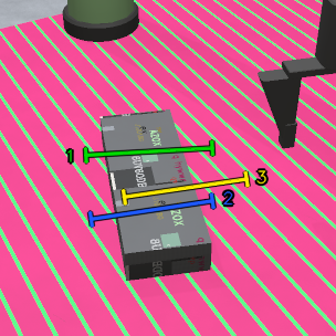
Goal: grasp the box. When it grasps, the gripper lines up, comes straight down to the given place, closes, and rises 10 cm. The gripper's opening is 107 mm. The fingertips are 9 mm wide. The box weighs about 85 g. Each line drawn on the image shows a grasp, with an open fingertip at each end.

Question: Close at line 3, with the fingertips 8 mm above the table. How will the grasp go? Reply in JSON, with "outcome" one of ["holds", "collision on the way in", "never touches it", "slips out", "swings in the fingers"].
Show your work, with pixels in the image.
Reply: Open fingertips: (124, 197) and (246, 179)
Way in: a finger hits the box at (120, 173).
Answer: {"outcome": "collision on the way in"}
